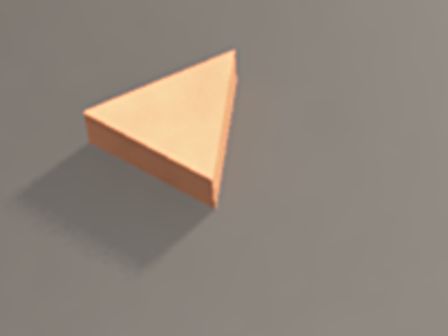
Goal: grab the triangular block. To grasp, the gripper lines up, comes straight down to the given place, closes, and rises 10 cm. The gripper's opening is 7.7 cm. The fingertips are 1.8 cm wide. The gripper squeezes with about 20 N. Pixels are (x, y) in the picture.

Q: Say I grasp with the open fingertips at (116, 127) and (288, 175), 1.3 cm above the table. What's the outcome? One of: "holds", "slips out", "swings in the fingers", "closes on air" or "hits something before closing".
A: hits something before closing
